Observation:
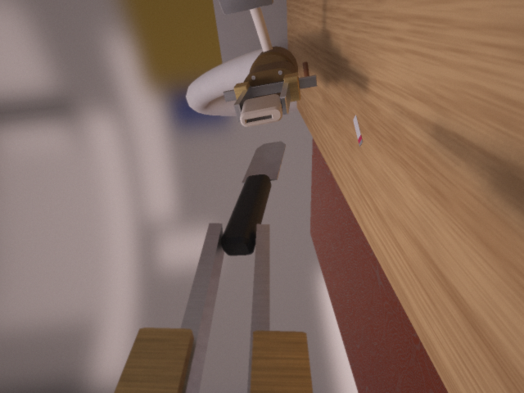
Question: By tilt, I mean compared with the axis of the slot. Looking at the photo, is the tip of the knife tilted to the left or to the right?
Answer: To the right.
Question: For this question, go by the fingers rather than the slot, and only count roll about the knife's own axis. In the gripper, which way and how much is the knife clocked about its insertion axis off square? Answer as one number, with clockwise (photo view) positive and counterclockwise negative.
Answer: -14.3°
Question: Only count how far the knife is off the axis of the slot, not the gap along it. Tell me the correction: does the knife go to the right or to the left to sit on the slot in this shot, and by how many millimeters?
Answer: To the left, 12.8 millimeters
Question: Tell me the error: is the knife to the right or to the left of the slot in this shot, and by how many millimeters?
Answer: To the right, 12.8 millimeters
